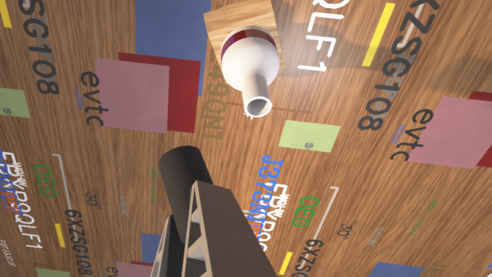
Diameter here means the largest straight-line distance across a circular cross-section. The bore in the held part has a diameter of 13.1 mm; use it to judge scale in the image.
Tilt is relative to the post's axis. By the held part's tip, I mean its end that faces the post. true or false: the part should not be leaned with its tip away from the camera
false
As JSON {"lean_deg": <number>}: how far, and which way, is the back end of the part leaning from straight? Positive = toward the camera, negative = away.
{"lean_deg": -9.9}
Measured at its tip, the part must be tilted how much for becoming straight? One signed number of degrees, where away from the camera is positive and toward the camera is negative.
+9.9°
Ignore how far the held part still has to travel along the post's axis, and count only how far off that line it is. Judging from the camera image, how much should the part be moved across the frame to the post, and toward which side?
34.4 mm toward the right
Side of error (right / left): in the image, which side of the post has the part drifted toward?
Left
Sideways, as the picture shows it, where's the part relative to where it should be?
Too far left
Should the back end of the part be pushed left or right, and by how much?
Left, 18.1°
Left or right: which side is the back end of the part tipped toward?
Right
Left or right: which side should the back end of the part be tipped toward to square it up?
Left
